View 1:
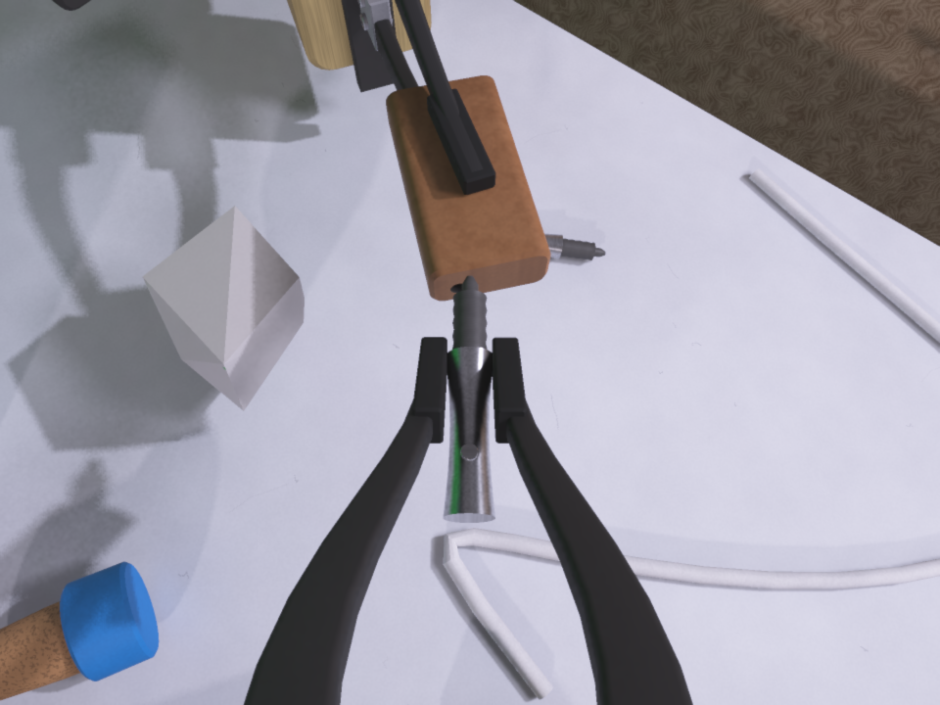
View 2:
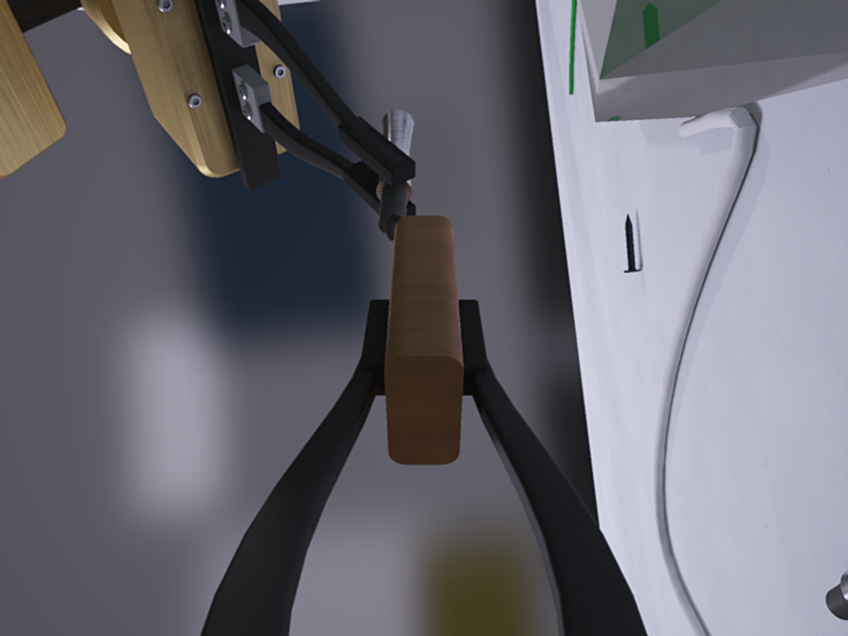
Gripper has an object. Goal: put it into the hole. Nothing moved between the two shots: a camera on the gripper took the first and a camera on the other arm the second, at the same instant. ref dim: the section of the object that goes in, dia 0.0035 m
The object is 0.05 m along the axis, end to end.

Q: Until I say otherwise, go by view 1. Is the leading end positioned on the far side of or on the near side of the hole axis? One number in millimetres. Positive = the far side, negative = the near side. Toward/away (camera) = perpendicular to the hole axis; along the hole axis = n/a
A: -9

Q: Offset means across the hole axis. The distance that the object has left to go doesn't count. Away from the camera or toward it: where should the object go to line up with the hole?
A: Away from it

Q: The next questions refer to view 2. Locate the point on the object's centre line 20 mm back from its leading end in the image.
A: [394, 187]

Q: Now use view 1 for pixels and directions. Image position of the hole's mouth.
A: [459, 288]

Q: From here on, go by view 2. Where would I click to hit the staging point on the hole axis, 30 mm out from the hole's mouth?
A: [428, 184]

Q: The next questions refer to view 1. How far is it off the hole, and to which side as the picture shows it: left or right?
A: 3 mm to the right

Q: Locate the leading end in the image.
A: [469, 277]

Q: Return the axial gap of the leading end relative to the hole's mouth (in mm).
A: 3 mm

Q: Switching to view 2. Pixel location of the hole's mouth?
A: [428, 238]

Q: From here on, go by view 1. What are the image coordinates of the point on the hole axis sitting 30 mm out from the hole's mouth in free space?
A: [491, 413]

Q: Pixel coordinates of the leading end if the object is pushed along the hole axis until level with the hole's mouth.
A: [466, 265]

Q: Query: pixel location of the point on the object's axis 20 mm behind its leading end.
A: [469, 365]

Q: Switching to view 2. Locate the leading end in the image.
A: [391, 238]

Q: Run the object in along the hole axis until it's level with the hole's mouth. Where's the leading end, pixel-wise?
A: [391, 244]
